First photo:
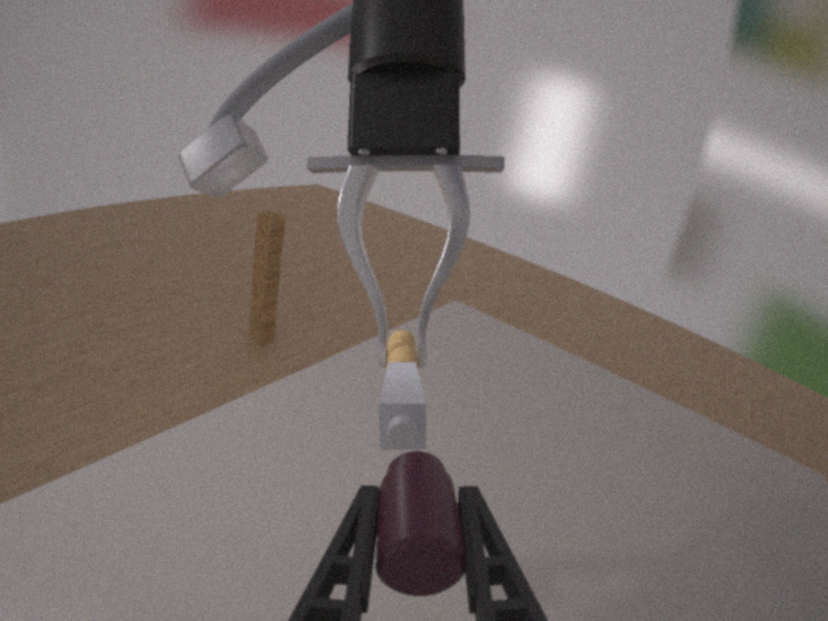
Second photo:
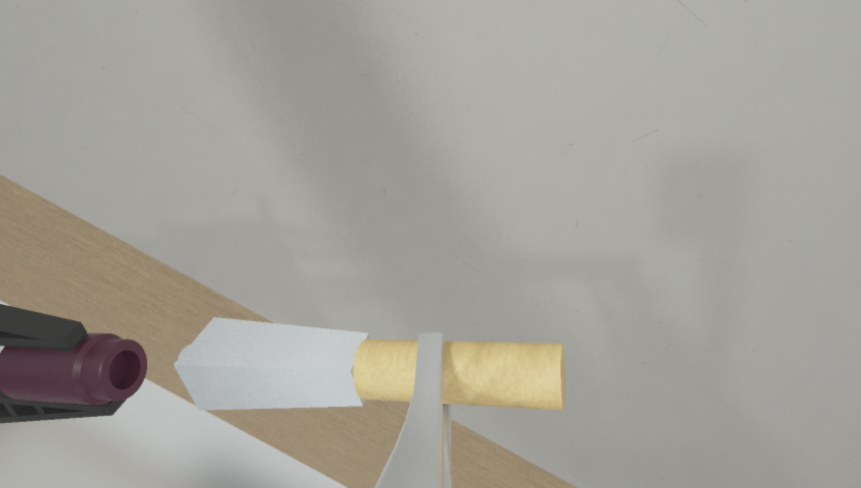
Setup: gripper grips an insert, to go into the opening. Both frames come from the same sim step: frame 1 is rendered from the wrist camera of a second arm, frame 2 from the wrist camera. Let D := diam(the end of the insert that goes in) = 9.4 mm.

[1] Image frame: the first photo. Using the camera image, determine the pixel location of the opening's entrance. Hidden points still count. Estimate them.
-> (416, 474)
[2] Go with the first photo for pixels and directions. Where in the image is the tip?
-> (402, 435)
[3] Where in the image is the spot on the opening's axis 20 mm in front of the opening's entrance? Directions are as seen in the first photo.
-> (414, 439)
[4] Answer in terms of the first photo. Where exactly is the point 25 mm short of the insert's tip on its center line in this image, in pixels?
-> (402, 401)
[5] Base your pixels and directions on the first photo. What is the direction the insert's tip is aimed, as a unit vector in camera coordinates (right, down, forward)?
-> [0.03, 0.25, -0.97]
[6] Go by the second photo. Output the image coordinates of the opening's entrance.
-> (125, 369)
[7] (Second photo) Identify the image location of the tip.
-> (189, 362)
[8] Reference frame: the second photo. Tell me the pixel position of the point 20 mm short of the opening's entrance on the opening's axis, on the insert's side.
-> (184, 372)
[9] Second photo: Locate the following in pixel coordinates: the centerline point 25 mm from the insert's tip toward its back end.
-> (272, 365)
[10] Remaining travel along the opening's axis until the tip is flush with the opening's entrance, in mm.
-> 23.2 mm
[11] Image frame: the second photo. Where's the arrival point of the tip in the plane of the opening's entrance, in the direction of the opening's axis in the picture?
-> (119, 359)
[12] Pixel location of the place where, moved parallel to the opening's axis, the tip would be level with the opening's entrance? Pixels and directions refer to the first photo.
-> (403, 475)
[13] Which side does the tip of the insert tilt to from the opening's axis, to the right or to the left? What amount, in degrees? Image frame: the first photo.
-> 0.0°
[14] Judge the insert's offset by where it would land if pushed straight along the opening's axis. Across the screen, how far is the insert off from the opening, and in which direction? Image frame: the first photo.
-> 3.6 mm to the left
